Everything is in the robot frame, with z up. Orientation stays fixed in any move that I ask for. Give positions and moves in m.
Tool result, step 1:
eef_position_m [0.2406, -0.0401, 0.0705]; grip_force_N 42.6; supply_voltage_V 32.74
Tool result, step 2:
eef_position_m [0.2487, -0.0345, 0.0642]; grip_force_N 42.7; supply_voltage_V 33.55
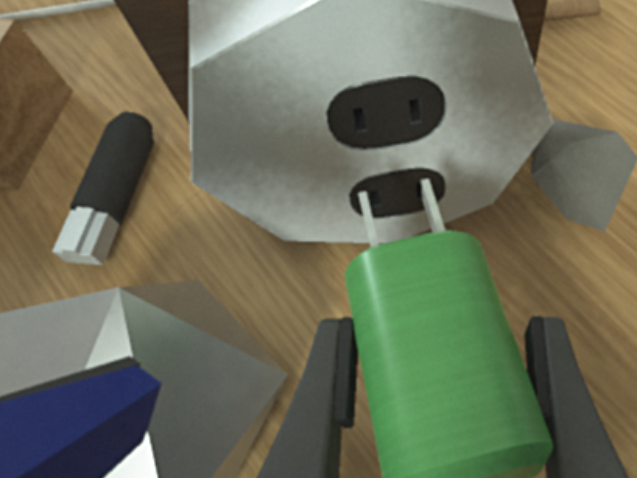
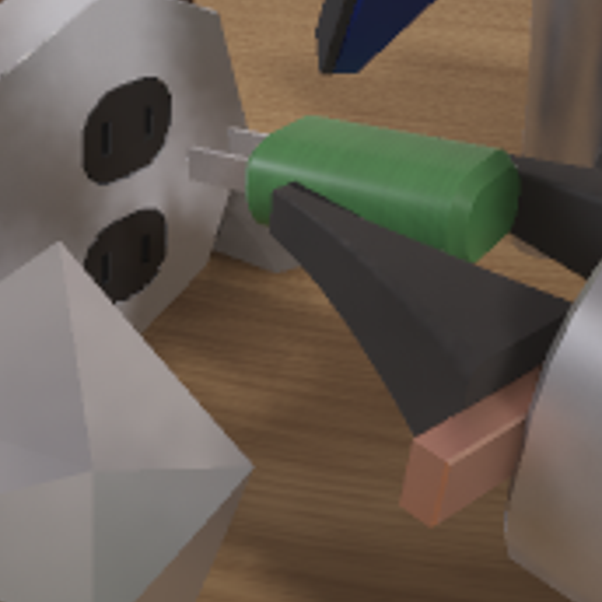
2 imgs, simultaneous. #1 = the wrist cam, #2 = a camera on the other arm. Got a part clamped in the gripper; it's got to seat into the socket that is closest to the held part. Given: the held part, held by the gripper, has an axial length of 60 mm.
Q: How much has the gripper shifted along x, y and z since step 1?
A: [0.0081, 0.0056, -0.0063]
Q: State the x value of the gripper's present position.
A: 0.2487
